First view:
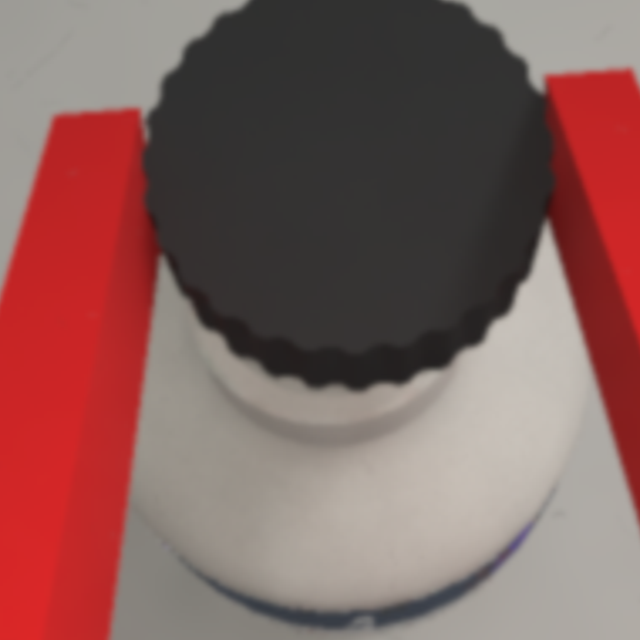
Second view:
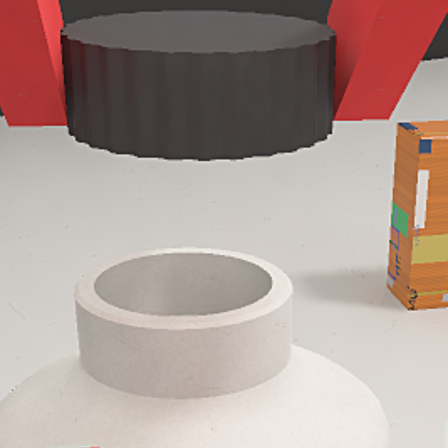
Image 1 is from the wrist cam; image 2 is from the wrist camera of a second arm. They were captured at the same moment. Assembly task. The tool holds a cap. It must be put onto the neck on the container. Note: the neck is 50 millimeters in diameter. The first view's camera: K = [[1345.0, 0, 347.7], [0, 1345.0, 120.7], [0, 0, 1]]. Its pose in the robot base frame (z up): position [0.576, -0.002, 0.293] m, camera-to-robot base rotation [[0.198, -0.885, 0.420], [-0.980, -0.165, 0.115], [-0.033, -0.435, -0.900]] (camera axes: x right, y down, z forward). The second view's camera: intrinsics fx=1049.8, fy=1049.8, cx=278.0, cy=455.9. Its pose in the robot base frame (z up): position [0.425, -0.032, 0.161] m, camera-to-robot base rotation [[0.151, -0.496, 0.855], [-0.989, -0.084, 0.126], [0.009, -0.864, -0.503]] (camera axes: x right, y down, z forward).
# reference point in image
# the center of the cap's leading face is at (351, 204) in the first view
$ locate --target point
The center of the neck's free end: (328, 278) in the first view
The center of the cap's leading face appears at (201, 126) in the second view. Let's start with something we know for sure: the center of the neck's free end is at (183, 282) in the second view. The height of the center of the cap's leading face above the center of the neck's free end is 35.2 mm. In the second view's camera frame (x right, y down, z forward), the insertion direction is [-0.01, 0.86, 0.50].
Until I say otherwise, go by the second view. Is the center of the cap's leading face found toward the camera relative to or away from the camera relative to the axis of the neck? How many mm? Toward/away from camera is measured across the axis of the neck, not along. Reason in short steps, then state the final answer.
The second view: leading end at (201, 126), neck at (183, 282)
The first view: leading end at (351, 204), neck at (328, 278)
Let g be the gap along the axis, d the offset away from the second view's camera, and s the offset to the right in the second view
s ≈ 4.9 mm
In the second view it looks 32.5 mm out along the axis: 0.94 g + 0.35 d = 32.5
In the first view it looks 10.1 mm out along the axis: 0.33 g + 0.94 d - 0.1 s = 10.1
Solving: g = 34.9 mm, d = -1.0 mm
So: 1.0 mm toward
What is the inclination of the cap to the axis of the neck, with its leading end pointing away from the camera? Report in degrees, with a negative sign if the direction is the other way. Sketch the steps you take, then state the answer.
If it were straight, the cap would be seen about 77° from end-on
It's seen about 77° from end-on
Its back end leans 77 - 77 = 0°
So: 0
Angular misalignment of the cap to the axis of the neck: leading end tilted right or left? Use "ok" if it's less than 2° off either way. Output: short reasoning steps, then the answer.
Leading end at (201, 126)
10 mm back along its center line: (200, 77)
If it were straight, that would be at (199, 77)
The difference has a component of 0.3 px right
At about 4.83 px/mm, that's 0.3 / 4.83 = 0.1 mm
Its back end leans asin(0.1 / 10) = 1° that way, so its leading end points left
So: ok
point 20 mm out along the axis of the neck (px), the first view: (322, 236)
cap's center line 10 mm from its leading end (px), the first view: (349, 177)
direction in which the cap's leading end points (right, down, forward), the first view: [0.03, 0.43, 0.90]
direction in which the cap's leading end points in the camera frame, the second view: [-0.02, 0.86, 0.50]
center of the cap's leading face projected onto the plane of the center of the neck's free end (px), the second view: (205, 283)
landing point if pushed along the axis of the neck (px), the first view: (357, 282)
